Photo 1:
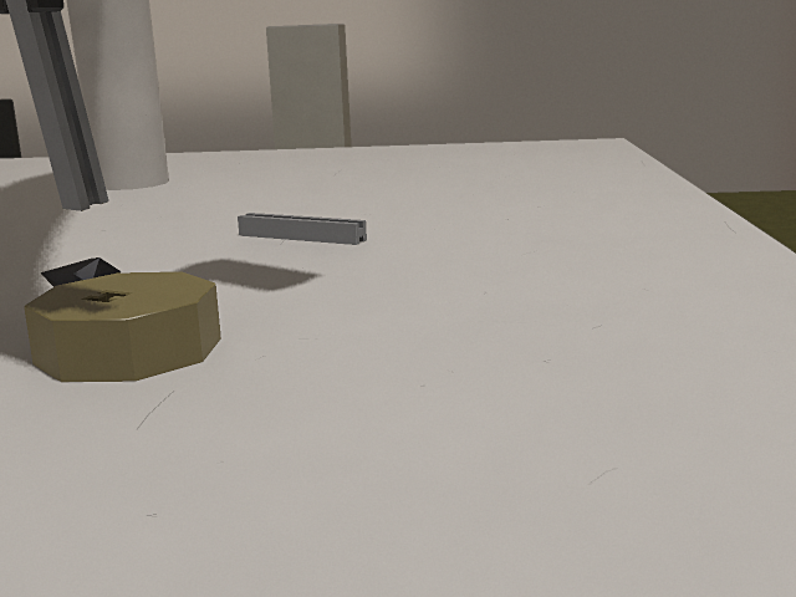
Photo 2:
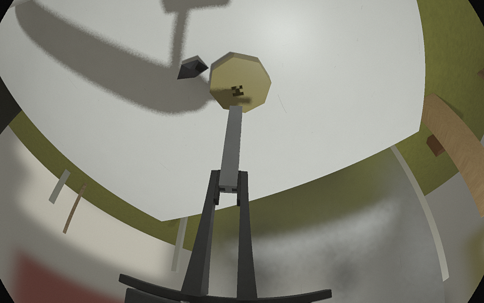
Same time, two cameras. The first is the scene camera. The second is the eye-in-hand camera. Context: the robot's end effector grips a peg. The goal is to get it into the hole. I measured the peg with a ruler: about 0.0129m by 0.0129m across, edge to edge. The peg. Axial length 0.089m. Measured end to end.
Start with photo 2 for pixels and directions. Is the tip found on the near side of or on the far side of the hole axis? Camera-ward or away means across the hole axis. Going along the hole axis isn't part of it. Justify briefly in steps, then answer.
Photo 2: tip at (236, 110), hole at (237, 91)
Photo 1: tip at (86, 205), hole at (106, 296)
Let g be the gap along the axis, d the offset away from photo 2's camera, and s the offset to the right in photo 2
s ≈ 0.9 mm
In photo 2 it looks 20.3 mm out along the axis: 0.43 g + 0.91 d = 20.3
In photo 1 it looks 36.6 mm out along the axis: 0.97 g - 0.12 d - 0.22 s = 36.6
Solving: g = 38.4 mm, d = 4.1 mm
=> far side
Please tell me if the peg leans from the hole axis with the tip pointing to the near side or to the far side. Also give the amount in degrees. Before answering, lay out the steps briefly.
If it were straight, the peg would be seen about 32° from end-on
It's seen about 39° from end-on
Its back end leans 39 - 32 = 7° to the far side, so its tip points to the near side
=> 7 deg to the near side
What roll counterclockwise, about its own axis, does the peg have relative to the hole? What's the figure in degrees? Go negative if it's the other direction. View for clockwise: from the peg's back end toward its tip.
-11
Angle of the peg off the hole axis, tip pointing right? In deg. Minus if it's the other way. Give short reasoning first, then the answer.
Tip at (236, 110)
50 mm back along its center line: (232, 147)
If it were straight, that would be at (233, 142)
The difference has a component of 0.2 px left
At about 1.2 px/mm, that's 0.2 / 1.2 = 0.2 mm
Its back end leans asin(0.2 / 50) = 0° that way
=> 0
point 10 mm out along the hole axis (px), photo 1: (103, 272)
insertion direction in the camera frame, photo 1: [0.04, 0.96, 0.28]
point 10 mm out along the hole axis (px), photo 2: (237, 94)
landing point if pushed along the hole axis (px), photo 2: (237, 94)
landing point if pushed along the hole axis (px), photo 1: (98, 298)
